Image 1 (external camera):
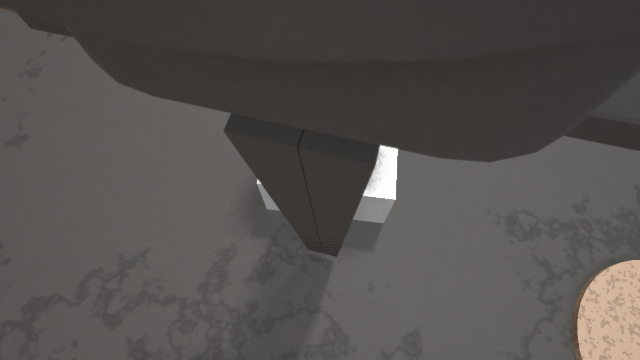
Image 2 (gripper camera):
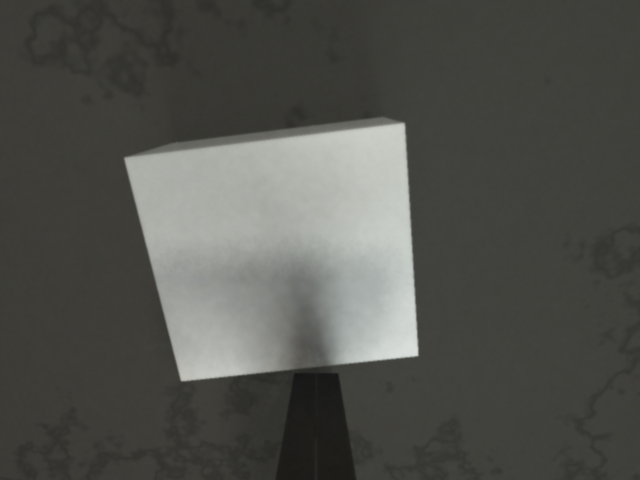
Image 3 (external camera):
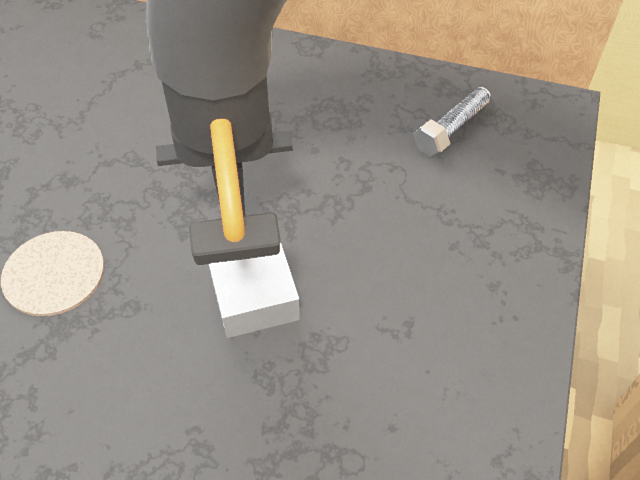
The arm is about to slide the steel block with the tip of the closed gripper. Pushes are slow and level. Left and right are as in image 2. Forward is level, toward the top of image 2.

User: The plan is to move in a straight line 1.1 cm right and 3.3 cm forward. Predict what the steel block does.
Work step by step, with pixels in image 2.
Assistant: The push goes from (316, 381) to (352, 286).
In image 2, it goes mostly up.
The center of mass is at (286, 242). Projected to the push's height, it's at (287, 238).
The push's line passes right of the center of mass.
Pushing up, right of the center of mass, turns it counterclockwise.
Answer: It slides, and turns counterclockwise by about 20° (seen from above).
